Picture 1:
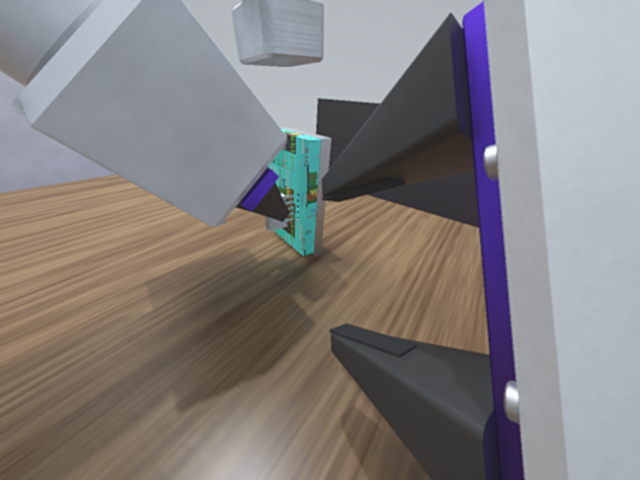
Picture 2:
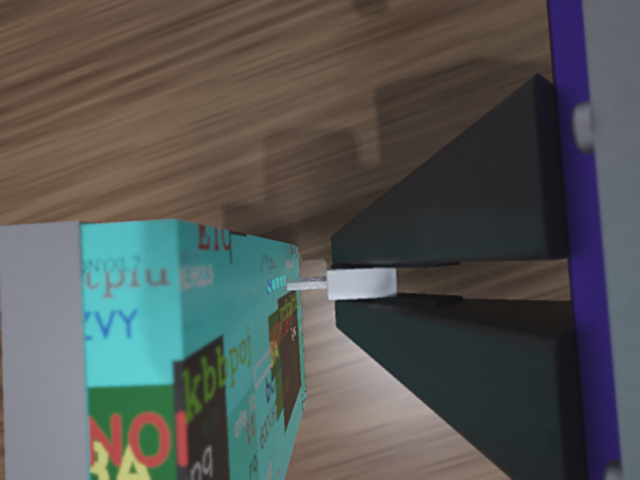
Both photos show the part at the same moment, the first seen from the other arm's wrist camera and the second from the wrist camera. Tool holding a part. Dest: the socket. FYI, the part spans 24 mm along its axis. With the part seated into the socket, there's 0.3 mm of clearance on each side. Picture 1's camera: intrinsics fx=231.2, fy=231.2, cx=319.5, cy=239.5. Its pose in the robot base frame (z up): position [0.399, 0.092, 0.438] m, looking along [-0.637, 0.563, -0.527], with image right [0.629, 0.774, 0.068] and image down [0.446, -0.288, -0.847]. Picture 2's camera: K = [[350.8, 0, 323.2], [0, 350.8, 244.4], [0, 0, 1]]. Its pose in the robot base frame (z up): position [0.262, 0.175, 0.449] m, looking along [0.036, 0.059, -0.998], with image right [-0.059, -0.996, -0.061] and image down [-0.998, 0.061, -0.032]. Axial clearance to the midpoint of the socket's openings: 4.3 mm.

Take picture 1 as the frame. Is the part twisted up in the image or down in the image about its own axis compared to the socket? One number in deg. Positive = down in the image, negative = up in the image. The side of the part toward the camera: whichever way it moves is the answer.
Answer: 0.0

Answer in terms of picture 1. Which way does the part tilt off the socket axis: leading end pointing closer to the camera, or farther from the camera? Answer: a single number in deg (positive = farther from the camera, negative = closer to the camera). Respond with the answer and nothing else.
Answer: -0.1
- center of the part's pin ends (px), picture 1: (293, 207)
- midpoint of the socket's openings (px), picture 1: (297, 207)
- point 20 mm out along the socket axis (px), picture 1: (276, 212)
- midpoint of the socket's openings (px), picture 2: (277, 283)
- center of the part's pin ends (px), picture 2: (294, 283)
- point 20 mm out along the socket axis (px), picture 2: (356, 279)
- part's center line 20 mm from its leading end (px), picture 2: (373, 278)
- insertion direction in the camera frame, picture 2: [-1.00, 0.06, 0.06]
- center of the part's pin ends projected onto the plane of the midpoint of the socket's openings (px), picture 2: (277, 283)
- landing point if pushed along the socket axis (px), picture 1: (297, 206)

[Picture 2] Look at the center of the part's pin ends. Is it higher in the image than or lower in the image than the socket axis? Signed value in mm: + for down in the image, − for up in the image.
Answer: 0.1
